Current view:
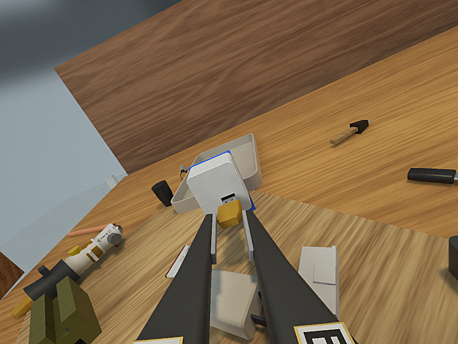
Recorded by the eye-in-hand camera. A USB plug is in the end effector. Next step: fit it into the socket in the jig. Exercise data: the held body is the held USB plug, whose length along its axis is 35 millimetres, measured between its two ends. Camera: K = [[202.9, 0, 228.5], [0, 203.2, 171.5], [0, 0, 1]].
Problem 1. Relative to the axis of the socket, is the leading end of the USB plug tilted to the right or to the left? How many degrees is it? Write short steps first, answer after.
Leading end at [230, 200]
30 mm back along its center line: [229, 219]
If it were straight, that would be at [232, 221]
The difference has a component of 2.7 px to the left
At about 1.39 px/mm, that's 2.7 / 1.39 = 1.9 mm
Its tail end leans asin(1.9 / 30) = 4° that way, so its leading end points to the right
So: Right, 4 degrees

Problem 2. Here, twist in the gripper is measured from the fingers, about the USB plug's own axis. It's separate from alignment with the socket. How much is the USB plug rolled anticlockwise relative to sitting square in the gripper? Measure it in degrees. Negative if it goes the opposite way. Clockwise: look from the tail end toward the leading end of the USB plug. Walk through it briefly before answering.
Across its leading end, its midline runs from [223, 202] to [236, 197]
Square in the fingers, that would run from [223, 200] to [237, 199]
So it's rolled about 20° anticlockwise
So: 20

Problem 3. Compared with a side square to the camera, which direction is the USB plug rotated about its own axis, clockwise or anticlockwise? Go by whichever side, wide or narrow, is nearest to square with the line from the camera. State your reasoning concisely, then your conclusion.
Across its leading end, its midline runs from [223, 202] to [236, 197]
Square to the camera, that would run from [223, 199] to [237, 200]
So it's rolled about 27° anticlockwise
So: Anticlockwise

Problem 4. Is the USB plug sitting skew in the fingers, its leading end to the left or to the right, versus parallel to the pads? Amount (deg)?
Right, 4 degrees

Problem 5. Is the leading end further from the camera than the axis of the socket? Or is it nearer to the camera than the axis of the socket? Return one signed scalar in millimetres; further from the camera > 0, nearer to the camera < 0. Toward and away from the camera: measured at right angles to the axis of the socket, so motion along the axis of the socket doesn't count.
1.0

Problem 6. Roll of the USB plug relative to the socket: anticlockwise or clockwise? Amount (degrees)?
Anticlockwise, 1 degree

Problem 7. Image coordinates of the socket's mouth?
[228, 198]

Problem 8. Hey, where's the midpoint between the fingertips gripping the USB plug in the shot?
[229, 216]

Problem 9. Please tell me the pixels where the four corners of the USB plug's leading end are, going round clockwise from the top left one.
[222, 200], [235, 195], [237, 199], [225, 204]

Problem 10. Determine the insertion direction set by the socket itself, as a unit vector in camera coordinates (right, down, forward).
[-0.05, -0.39, 0.92]

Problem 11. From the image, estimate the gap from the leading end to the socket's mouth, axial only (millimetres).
2.1 mm

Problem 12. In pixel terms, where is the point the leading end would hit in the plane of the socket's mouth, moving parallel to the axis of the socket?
[230, 198]
